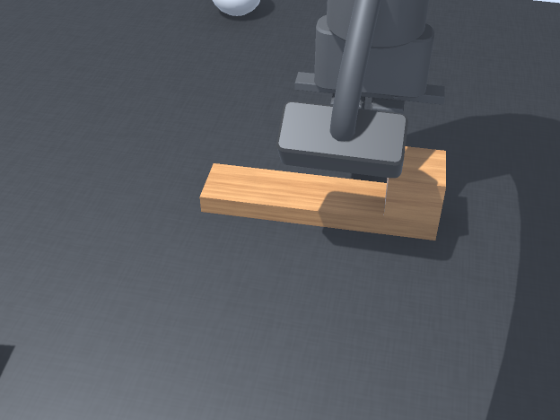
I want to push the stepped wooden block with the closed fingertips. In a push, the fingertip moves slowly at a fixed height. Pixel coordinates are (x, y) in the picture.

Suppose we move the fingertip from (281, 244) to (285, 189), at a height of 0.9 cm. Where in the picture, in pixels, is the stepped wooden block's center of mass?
(352, 195)

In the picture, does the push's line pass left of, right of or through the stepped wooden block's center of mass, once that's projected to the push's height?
Left of it

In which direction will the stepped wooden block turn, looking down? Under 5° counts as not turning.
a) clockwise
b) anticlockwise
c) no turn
a
